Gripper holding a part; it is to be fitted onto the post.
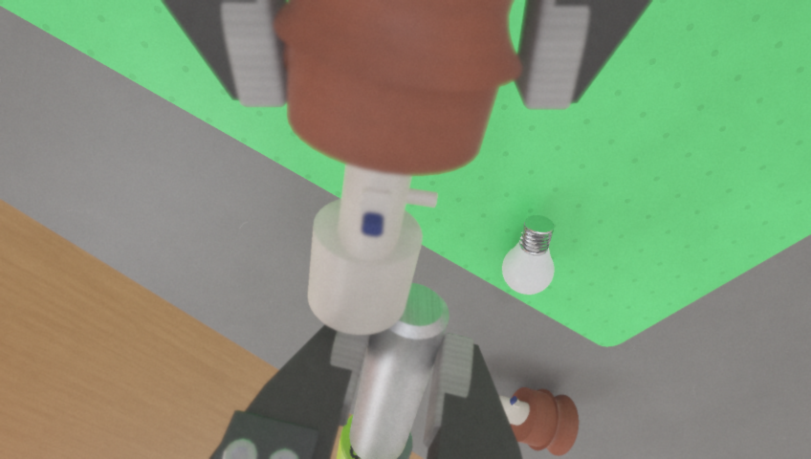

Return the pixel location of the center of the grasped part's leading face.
(357, 296)
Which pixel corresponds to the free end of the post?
(414, 303)
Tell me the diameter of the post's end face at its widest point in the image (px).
58
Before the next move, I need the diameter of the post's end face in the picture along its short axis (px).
42
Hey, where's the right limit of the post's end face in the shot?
(442, 309)
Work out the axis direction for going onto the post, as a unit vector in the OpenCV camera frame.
[-0.18, 0.78, 0.60]
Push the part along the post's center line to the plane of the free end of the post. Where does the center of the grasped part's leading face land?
(357, 297)
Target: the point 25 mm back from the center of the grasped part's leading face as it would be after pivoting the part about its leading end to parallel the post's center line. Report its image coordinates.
(371, 211)
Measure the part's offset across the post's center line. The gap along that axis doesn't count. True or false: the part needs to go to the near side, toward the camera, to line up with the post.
False
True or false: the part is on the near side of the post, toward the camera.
True
